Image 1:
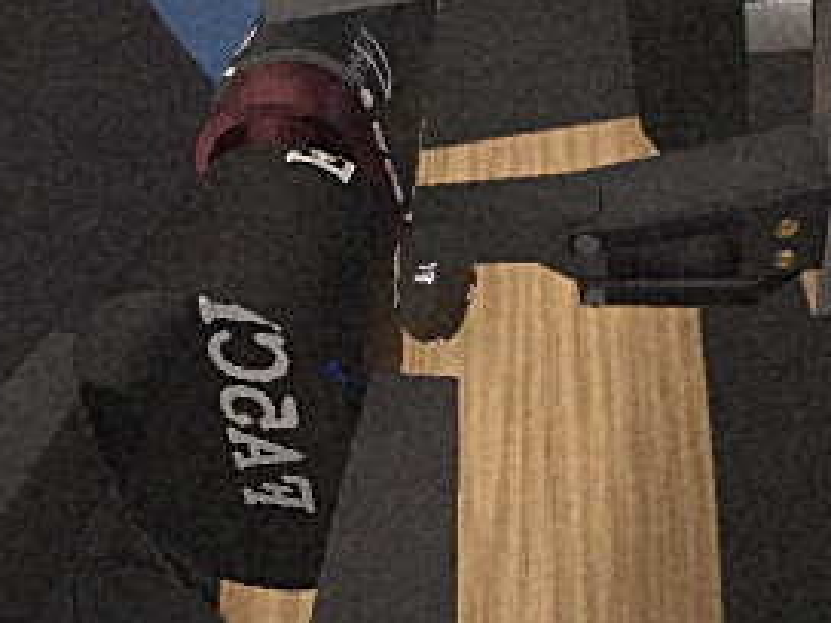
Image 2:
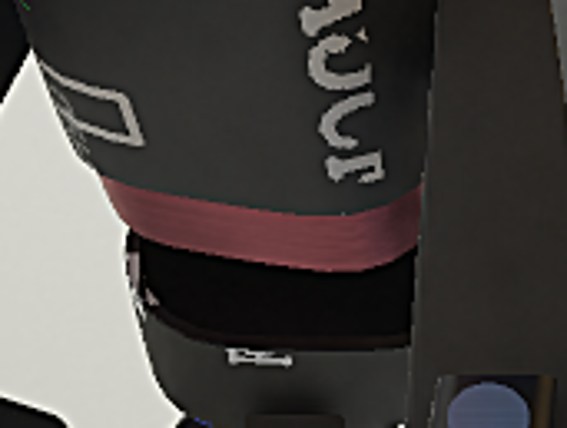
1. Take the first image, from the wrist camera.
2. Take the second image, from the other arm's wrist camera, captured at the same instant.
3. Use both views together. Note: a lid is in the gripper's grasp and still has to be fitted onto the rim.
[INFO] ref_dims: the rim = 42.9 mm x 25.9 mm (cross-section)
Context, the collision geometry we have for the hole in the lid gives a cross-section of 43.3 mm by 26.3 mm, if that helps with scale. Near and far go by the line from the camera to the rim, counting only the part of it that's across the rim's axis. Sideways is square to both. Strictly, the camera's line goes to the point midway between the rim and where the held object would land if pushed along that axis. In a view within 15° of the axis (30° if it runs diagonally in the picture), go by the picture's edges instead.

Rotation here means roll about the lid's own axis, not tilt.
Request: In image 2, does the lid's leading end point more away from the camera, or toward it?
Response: toward
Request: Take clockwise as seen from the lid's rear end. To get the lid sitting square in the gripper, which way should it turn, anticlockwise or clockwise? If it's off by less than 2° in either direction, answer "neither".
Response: neither
